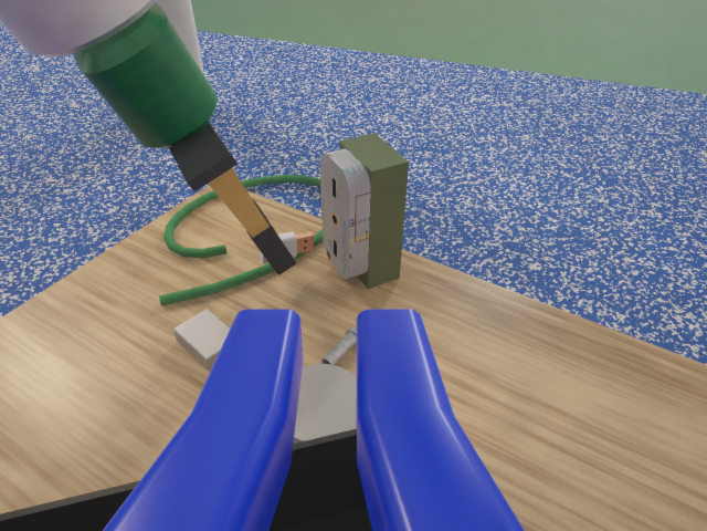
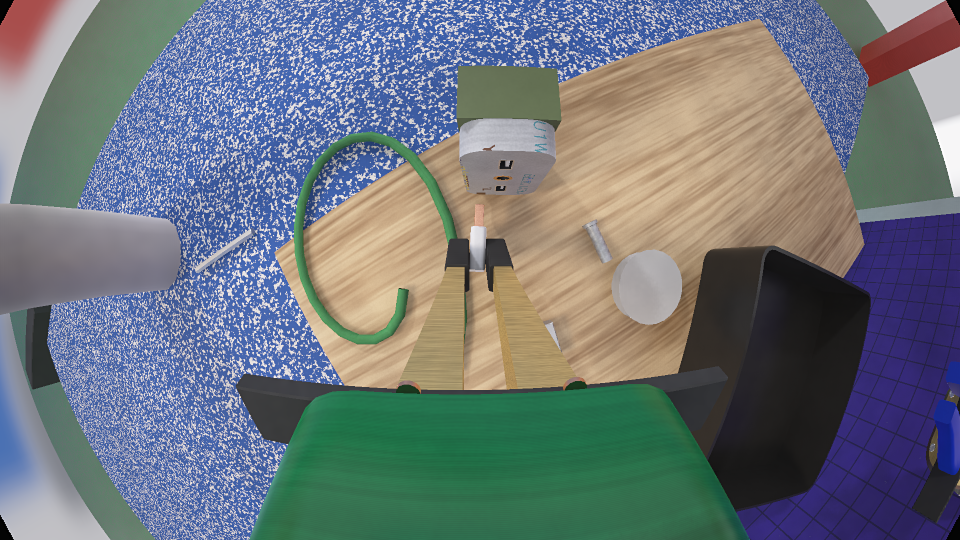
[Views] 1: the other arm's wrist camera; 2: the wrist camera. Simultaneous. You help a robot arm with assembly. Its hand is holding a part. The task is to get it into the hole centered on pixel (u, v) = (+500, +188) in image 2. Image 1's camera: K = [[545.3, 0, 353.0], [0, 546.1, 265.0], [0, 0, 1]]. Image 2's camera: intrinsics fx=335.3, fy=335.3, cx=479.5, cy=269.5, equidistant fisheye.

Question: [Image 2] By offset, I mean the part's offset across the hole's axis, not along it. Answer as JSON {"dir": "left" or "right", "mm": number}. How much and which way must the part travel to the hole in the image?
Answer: {"dir": "right", "mm": 11.3}
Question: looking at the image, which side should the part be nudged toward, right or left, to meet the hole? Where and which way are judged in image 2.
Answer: right
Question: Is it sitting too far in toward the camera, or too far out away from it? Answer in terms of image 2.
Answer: Too far in toward the camera
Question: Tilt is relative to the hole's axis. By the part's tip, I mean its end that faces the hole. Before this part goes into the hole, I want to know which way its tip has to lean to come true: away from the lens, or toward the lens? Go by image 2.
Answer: Toward the lens
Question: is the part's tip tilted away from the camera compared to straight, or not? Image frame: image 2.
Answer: yes
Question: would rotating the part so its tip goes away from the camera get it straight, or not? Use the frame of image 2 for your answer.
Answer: no
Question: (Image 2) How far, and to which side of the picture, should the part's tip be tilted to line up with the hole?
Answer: 2° to the left
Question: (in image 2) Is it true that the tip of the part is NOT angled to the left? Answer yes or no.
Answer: yes
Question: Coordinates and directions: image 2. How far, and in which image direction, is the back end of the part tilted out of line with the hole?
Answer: 2° to the left
